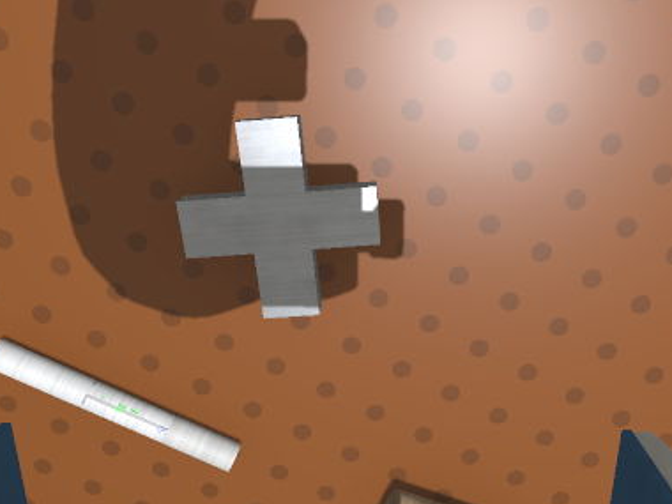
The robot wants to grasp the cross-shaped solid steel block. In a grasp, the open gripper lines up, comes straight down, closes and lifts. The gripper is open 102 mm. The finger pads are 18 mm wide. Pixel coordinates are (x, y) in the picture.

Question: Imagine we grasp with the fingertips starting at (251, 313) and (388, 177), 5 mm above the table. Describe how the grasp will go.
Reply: It's held firmly, and lifts cleanly.
